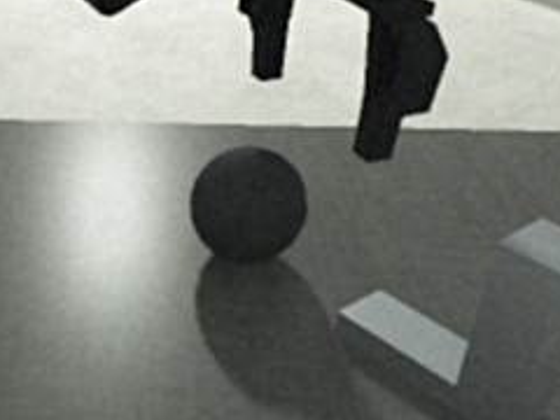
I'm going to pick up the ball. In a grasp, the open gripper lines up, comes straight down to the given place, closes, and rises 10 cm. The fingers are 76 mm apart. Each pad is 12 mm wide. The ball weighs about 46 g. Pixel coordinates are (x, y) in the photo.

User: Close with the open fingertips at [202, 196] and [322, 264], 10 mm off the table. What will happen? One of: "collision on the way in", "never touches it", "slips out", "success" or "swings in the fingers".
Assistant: success
